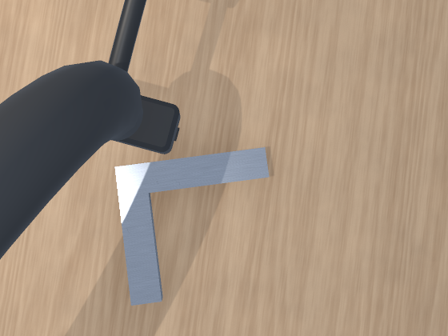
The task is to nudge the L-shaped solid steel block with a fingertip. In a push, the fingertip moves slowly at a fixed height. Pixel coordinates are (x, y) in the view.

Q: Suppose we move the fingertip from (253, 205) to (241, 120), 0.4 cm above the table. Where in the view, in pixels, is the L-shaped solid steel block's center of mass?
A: (171, 203)

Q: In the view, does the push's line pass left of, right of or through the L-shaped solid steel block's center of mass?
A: Right of it

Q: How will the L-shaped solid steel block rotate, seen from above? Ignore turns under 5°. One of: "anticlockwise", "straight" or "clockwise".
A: anticlockwise
